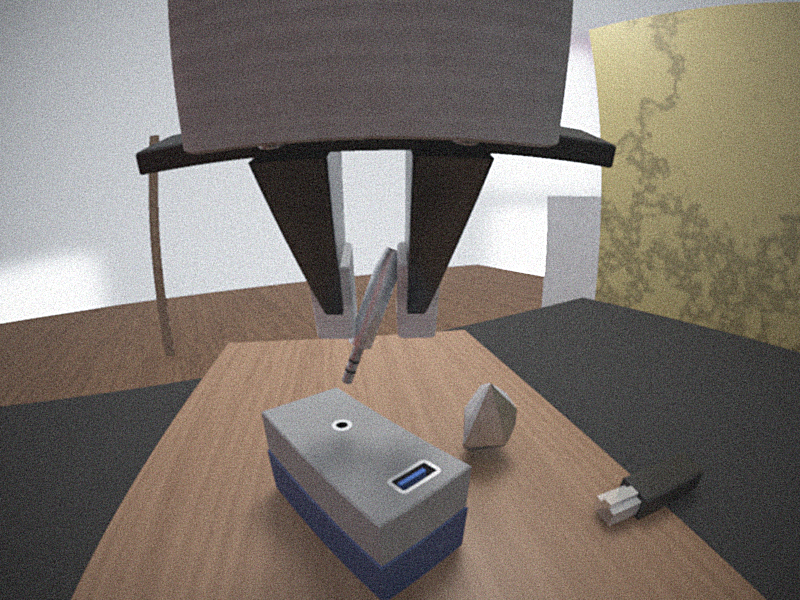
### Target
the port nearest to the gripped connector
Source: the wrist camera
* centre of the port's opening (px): (341, 425)
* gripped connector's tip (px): (346, 382)
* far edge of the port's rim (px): (341, 421)
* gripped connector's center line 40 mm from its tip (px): (389, 264)
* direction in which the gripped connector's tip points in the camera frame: [-0.35, 0.92, 0.19]
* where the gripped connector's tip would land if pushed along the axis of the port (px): (349, 425)
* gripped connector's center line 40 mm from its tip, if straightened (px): (340, 256)
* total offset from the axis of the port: 3 mm
